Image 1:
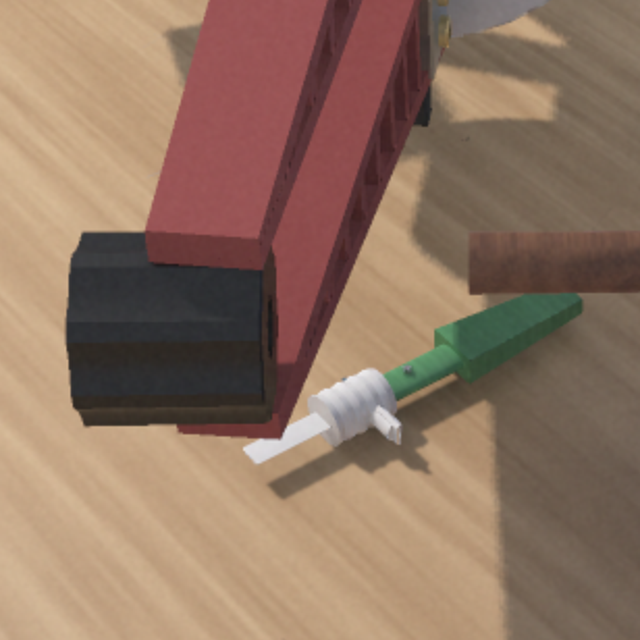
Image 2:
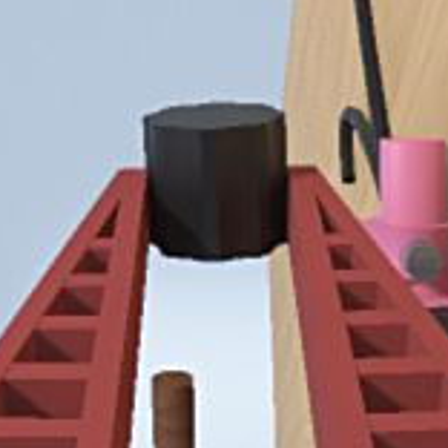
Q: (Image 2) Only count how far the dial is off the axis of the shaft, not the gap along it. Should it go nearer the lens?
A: Yes
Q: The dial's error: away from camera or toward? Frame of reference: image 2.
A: Away from the camera.
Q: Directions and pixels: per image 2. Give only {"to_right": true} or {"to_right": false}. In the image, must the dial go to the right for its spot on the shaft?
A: {"to_right": false}
